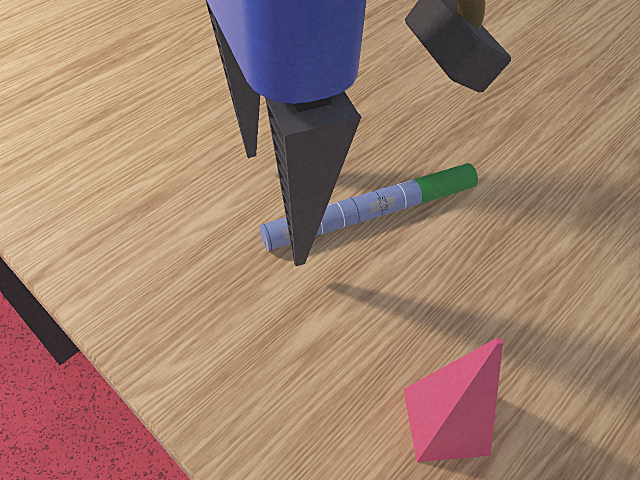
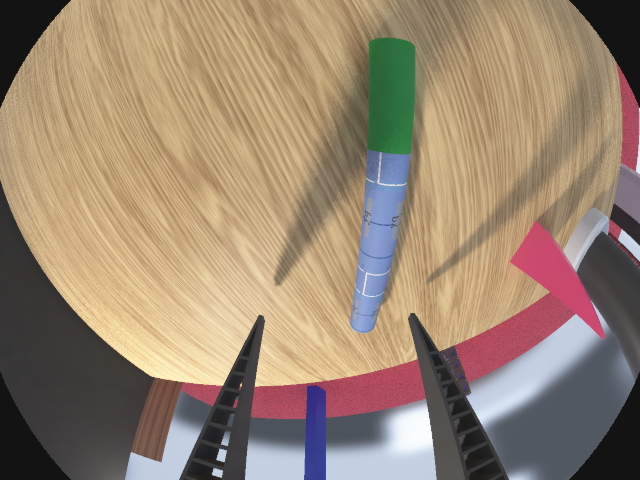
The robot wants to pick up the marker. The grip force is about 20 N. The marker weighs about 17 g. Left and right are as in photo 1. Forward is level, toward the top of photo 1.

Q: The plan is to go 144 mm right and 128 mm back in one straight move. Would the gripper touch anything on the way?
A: Yes.
